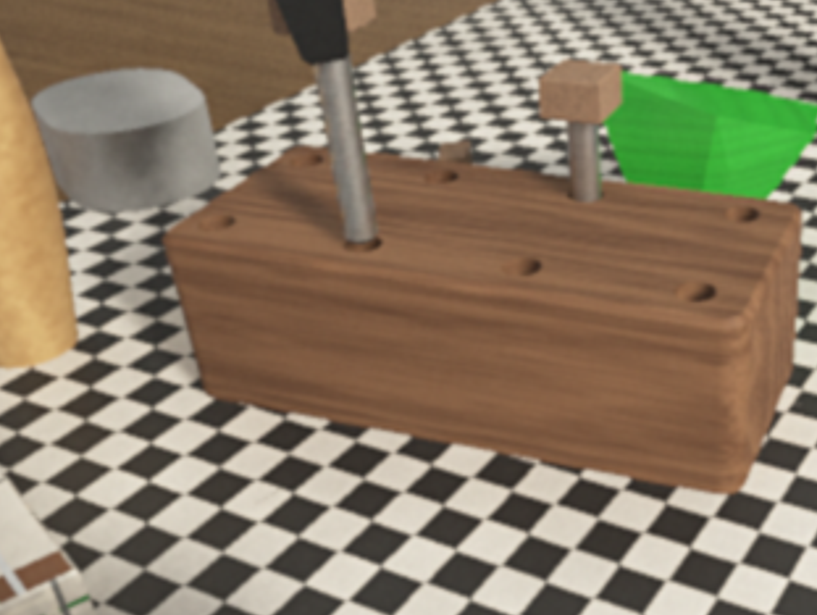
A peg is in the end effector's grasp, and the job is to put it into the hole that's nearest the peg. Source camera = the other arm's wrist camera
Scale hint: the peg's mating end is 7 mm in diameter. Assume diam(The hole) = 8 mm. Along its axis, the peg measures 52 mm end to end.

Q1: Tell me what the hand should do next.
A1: It's lined up and straight, so guide it straight in.
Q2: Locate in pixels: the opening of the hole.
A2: [362, 244]
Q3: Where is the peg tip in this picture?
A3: [361, 239]
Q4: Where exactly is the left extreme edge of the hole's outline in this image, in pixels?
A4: [343, 246]
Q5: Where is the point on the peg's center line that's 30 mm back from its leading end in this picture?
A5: [337, 96]
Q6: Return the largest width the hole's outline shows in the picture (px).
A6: 40 px
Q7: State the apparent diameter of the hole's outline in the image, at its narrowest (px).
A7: 17 px
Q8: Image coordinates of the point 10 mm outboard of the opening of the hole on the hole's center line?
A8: [355, 199]
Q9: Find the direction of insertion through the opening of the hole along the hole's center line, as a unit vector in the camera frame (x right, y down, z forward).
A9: [0.02, 0.83, 0.55]
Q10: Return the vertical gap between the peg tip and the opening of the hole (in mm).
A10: 1 mm
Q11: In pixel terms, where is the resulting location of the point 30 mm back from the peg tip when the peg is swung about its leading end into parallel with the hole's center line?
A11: [337, 96]
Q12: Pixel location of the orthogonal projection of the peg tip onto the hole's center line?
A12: [361, 239]
